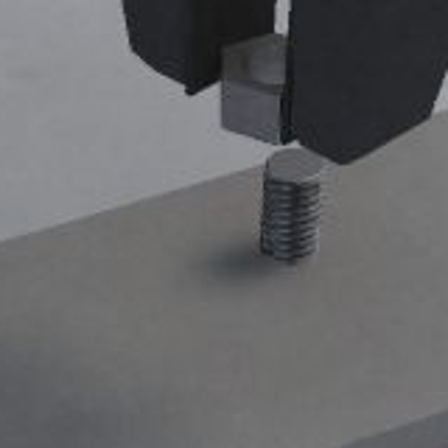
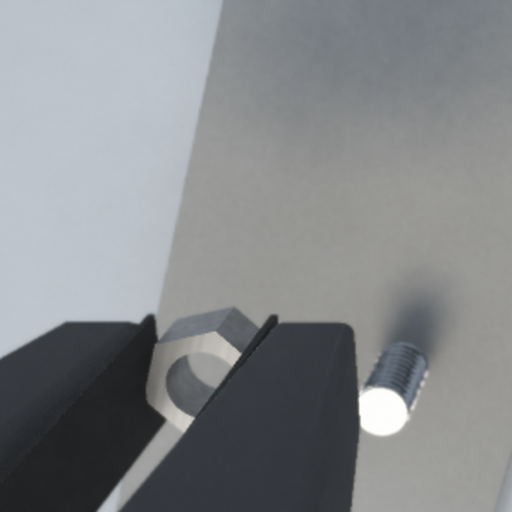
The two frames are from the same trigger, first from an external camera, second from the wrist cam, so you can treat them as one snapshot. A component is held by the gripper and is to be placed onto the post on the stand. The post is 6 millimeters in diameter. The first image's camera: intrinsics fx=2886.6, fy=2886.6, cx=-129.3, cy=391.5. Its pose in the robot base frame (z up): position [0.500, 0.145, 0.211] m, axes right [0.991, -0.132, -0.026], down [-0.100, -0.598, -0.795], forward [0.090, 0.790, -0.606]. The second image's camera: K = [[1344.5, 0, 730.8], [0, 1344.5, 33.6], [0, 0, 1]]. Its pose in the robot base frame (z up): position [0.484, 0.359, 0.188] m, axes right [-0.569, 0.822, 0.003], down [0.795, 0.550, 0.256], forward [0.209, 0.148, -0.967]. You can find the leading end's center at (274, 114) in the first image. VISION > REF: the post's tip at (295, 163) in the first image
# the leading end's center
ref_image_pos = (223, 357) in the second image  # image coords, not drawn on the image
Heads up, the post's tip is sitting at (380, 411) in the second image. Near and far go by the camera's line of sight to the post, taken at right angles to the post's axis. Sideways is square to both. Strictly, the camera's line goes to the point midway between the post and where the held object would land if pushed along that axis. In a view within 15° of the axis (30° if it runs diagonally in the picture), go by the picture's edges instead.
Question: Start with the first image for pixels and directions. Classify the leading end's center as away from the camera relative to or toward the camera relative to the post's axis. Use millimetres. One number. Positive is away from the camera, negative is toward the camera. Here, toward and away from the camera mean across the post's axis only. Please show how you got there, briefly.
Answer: The first image: leading end at (274, 114), post at (295, 163)
The second image: leading end at (223, 357), post at (380, 411)
Let g be the gap along the axis, d the offset away from the first image's camera, and s the offset to the right in the first image
s ≈ -2.2 mm
In the first image it looks 4.1 mm out along the axis: 0.84 g + 0.54 d = 4.1
In the second image it looks -15.1 mm across the axis (right is positive): 0.91 d - 0.42 s = -15.1
Solving: g = 16.2 mm, d = -17.6 mm
Final answer: -17.6

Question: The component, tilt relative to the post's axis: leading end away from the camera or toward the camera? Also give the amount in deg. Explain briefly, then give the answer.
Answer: Leading end at (274, 114)
10 mm back along its center line: (281, 14)
If it were straight, that would be at (281, 15)
The difference has a component of 0.4 px away from the camera
At about 5.85 px/mm, that's 0.4 / 5.85 = 0.1 mm
Its tail end leans asin(0.1 / 10) = 1° that way, so its leading end points toward the camera
Final answer: toward, 1°
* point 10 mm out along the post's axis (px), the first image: (302, 73)
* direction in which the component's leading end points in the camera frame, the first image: [0.03, 0.80, 0.60]
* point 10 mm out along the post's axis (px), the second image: (355, 464)
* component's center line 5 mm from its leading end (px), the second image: (203, 385)
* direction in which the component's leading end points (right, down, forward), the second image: [-0.01, -0.26, 0.97]
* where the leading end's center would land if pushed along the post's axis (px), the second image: (280, 281)
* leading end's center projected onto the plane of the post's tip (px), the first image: (264, 266)
